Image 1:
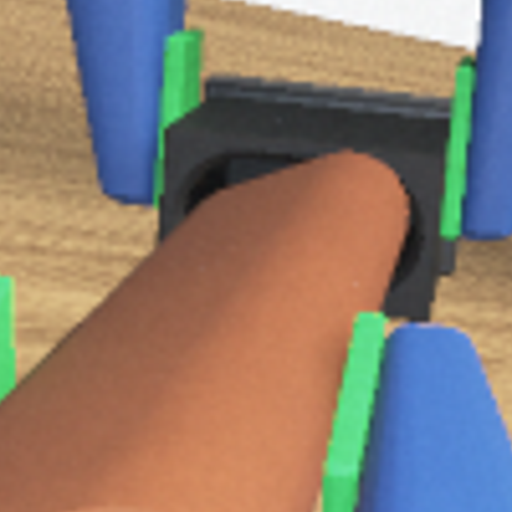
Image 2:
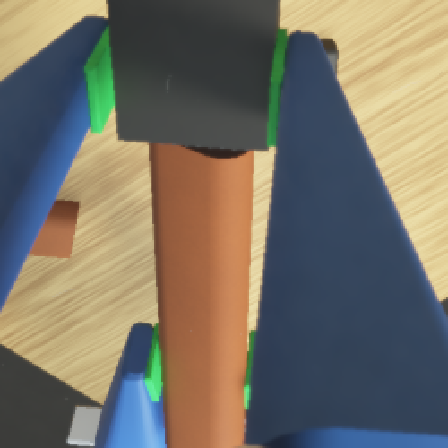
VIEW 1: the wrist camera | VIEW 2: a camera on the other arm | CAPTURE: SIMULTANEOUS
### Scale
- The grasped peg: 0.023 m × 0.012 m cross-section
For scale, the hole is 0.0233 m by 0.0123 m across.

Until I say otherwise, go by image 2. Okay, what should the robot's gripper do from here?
Turn the grasped peg 25 deg clockwise, as seen from its tail end. Then push it straight in.
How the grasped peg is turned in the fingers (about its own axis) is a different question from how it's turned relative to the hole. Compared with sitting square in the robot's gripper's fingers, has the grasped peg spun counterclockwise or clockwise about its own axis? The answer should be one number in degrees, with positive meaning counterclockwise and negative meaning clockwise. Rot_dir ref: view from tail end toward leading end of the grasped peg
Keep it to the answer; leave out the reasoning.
25
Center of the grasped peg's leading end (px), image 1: (295, 229)
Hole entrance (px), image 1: (297, 226)
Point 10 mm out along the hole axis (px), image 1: (286, 244)
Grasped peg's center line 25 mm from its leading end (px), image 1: (263, 277)
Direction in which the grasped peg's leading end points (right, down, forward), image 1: [0.00, -0.18, 0.98]
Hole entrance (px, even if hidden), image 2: (200, 119)
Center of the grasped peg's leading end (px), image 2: (200, 129)
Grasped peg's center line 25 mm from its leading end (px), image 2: (201, 222)
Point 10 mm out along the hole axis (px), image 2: (201, 158)
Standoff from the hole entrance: 2.5 mm
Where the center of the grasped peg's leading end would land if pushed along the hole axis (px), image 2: (200, 119)
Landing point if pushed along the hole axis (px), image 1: (298, 225)
